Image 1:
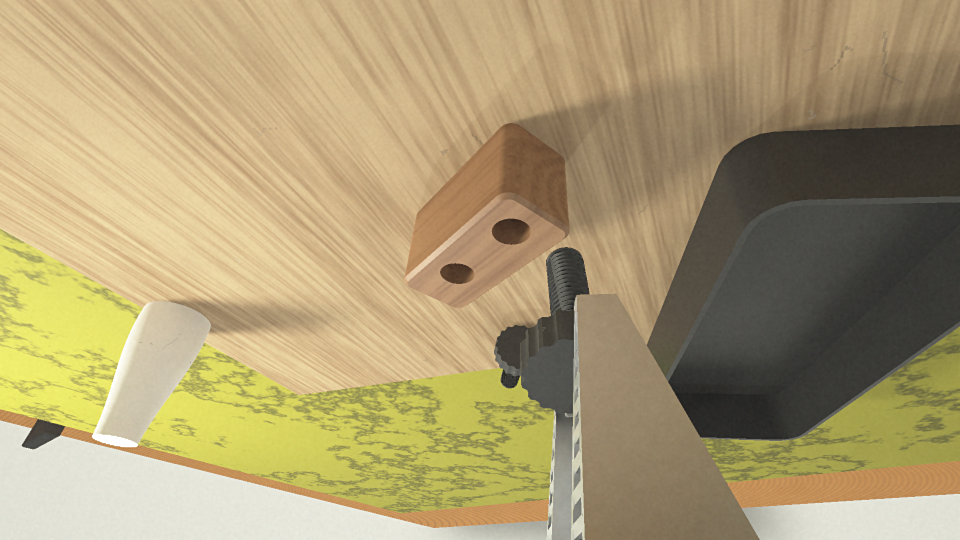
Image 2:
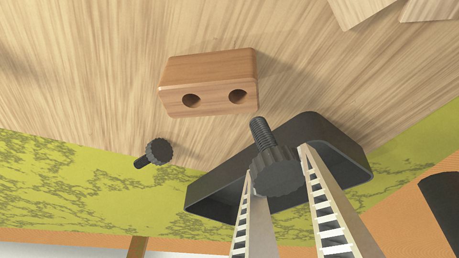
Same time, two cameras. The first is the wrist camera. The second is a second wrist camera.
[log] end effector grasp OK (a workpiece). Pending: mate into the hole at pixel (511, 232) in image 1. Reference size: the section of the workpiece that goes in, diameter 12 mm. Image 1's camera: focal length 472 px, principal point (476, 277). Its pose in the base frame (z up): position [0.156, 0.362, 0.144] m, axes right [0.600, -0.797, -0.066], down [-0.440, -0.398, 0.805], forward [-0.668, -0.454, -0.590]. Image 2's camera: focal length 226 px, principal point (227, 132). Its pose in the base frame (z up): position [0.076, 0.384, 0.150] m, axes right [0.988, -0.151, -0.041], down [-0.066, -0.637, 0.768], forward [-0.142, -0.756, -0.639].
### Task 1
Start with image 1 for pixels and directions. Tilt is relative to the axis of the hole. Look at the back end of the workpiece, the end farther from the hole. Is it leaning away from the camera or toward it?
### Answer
Toward it
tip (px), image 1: (564, 261)
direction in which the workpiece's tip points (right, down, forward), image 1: [0.07, -0.62, 0.78]
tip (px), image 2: (257, 123)
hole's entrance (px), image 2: (238, 96)
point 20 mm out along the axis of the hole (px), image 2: (238, 119)
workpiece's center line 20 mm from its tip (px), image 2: (265, 142)
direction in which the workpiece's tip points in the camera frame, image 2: [-0.15, -0.62, 0.77]
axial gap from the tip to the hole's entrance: 12 mm
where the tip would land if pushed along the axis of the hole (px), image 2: (256, 109)
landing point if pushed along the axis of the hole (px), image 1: (563, 232)
